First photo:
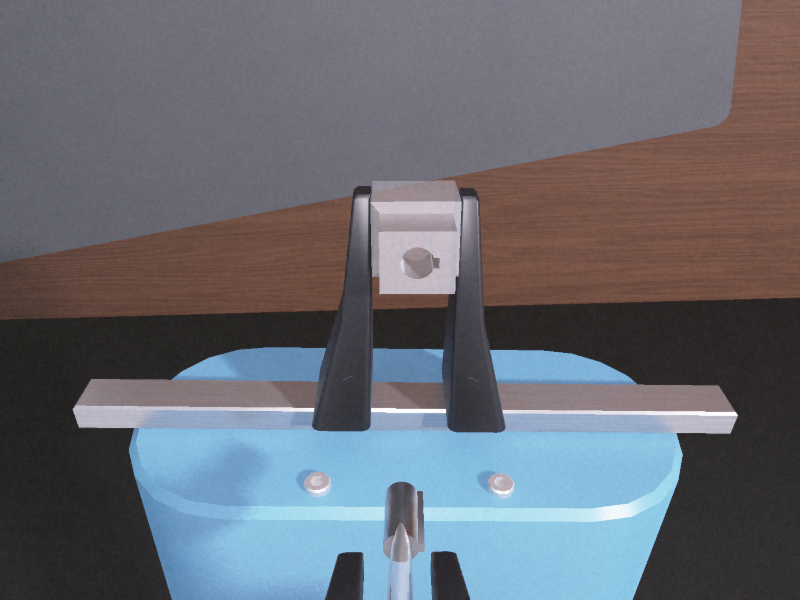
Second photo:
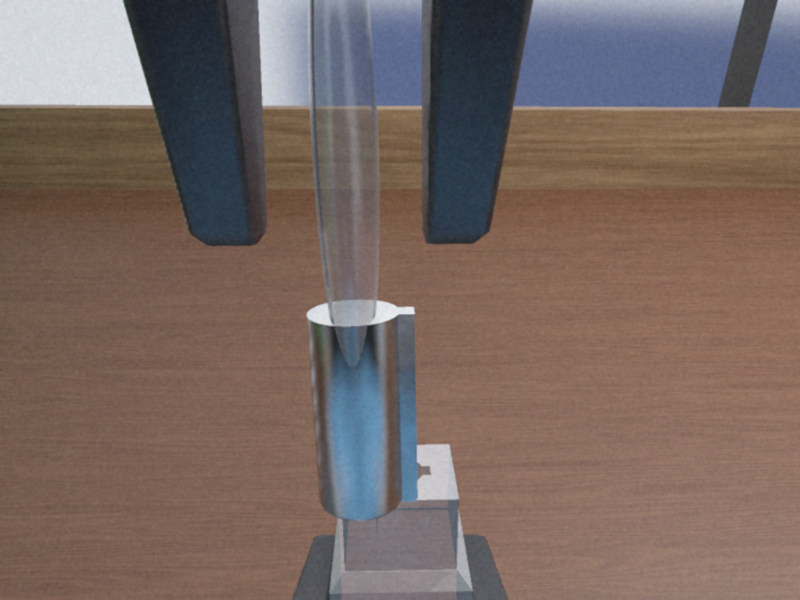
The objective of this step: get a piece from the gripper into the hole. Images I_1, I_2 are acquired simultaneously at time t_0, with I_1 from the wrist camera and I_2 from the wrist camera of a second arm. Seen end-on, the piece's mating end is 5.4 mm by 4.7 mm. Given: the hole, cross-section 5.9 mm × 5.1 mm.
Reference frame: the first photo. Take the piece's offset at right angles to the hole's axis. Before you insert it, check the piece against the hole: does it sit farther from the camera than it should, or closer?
Farther
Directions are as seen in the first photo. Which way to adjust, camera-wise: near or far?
Near.
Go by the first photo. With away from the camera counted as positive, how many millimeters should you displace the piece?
-28.5 mm
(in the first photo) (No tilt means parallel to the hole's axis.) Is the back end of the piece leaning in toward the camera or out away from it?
toward
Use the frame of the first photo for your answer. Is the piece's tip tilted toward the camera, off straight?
No.
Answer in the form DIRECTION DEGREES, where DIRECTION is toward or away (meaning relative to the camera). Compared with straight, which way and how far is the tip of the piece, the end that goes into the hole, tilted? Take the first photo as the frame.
away 3
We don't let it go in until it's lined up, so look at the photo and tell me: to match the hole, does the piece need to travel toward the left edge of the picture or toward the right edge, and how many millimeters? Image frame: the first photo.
Toward the right edge, 3.8 mm
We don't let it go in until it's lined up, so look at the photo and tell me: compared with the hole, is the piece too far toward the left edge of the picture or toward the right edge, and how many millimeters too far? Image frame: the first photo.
Toward the left edge, 3.8 mm
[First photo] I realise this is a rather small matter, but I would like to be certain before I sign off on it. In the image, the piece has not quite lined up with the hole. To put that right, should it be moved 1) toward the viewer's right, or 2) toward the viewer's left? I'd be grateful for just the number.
1
